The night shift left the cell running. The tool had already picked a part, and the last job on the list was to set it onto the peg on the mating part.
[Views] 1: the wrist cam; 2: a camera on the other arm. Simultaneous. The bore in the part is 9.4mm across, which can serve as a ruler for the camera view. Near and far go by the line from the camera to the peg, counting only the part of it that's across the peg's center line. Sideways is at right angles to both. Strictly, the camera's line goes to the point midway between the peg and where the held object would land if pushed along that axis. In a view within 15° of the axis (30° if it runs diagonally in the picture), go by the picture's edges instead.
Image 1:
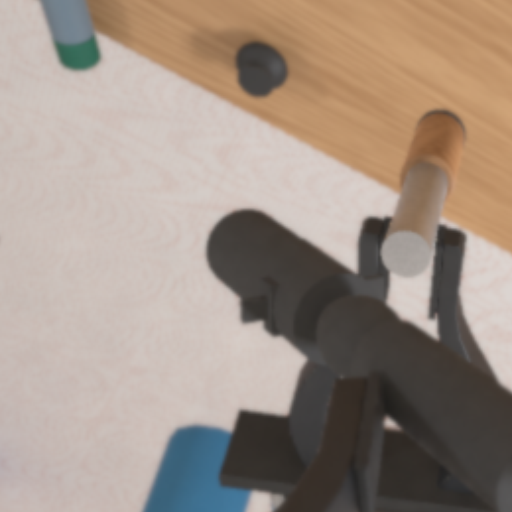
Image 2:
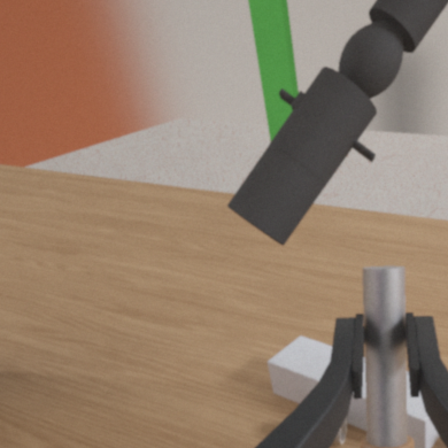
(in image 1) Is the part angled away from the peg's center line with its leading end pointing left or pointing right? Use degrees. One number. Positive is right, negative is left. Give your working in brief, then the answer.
Leading end at (244, 248)
50 mm back along its center line: (389, 360)
If it were straight, that would be at (143, 401)
The difference has a component of 205.6 px right
At about 7.76 px/mm, that's 205.6 / 7.76 = 26.5 mm
Its rear end leans asin(26.5 / 50) = 32° that way, so its leading end points left
So: -32

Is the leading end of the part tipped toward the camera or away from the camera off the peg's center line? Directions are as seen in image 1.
Away

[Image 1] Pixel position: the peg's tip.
(406, 254)

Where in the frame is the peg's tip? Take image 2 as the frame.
(383, 267)

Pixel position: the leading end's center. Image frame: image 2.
(255, 226)

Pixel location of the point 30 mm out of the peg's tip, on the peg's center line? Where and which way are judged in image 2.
(380, 121)

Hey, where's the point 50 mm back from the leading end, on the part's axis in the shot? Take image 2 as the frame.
(391, 31)

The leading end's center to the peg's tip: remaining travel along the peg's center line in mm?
9.3 mm

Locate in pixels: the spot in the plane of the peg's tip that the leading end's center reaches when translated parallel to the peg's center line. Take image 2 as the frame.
(258, 269)

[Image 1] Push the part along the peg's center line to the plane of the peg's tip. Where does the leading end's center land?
(258, 228)

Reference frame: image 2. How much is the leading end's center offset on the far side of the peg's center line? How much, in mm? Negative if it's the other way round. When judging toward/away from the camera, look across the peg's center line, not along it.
4.0
